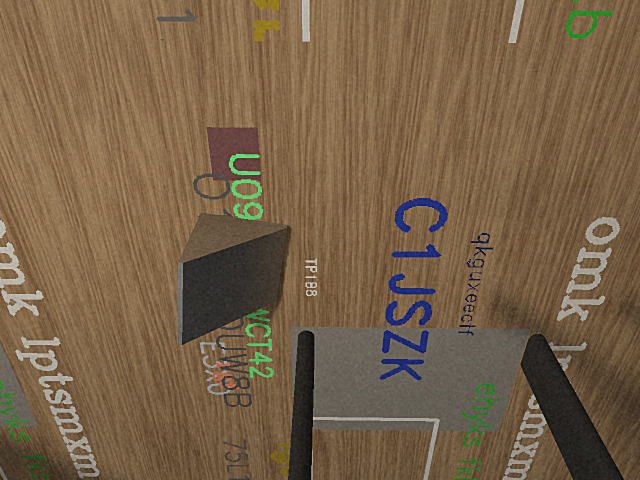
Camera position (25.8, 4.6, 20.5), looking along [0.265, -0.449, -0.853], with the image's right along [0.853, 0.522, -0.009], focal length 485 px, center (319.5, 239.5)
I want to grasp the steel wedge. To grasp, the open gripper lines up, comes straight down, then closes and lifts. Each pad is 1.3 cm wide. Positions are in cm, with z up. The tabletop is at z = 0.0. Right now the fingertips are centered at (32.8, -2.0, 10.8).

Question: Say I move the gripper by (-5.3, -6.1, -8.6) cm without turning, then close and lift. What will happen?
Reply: It swings in the fingers, since they grip too far from its center of mass.

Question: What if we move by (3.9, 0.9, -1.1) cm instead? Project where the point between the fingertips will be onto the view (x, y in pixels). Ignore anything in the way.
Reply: (533, 355)

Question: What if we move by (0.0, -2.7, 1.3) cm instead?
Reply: (366, 443)

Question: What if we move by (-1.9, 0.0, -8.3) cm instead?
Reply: (347, 184)

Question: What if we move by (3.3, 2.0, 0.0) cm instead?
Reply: (562, 348)

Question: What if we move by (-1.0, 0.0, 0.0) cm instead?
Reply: (387, 332)

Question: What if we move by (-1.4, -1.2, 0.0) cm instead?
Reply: (349, 354)

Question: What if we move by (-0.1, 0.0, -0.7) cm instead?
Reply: (412, 328)

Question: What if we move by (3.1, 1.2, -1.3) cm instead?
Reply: (519, 334)
